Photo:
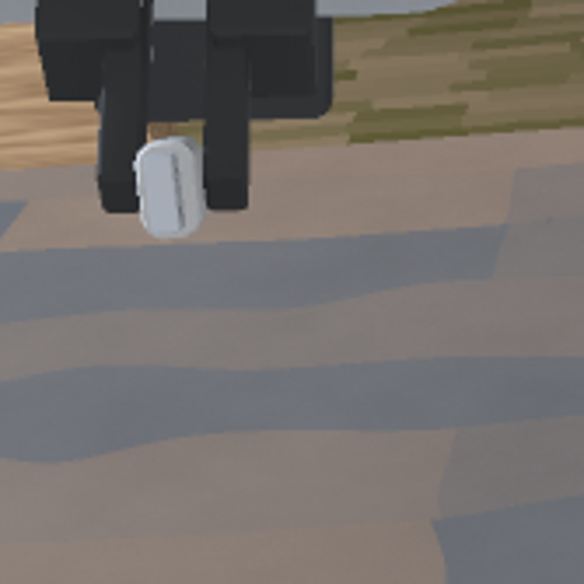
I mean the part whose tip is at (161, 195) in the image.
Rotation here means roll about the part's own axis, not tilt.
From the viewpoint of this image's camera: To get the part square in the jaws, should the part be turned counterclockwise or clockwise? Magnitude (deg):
clockwise, 6°
